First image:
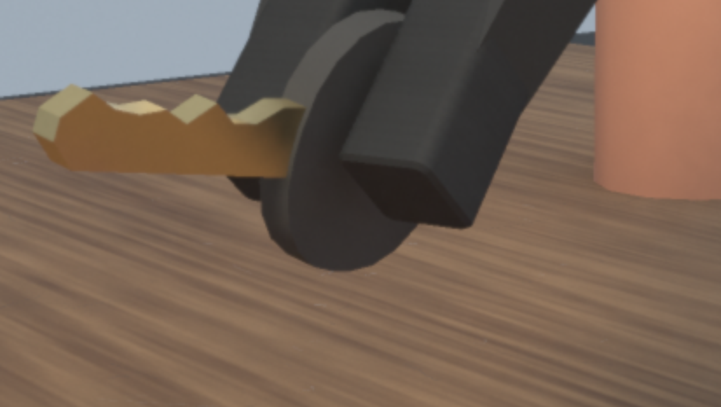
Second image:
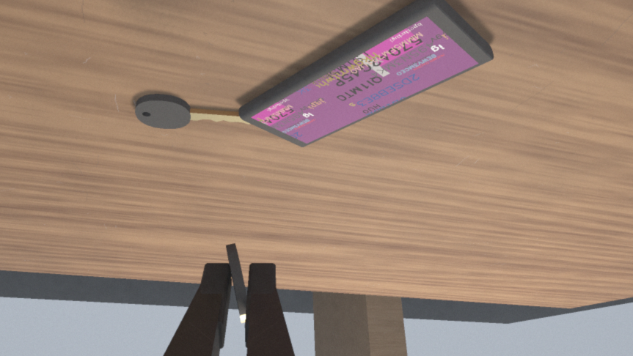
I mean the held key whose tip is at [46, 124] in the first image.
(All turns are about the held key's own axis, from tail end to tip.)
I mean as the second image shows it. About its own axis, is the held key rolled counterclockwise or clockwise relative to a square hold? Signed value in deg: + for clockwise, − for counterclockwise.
-14
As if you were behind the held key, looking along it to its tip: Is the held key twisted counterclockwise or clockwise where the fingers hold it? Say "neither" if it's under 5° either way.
counterclockwise
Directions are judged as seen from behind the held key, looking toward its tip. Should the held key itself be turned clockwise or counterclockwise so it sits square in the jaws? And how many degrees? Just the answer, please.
clockwise, 14°
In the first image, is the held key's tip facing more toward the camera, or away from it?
toward
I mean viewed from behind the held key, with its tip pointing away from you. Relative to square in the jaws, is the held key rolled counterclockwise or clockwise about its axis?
counterclockwise
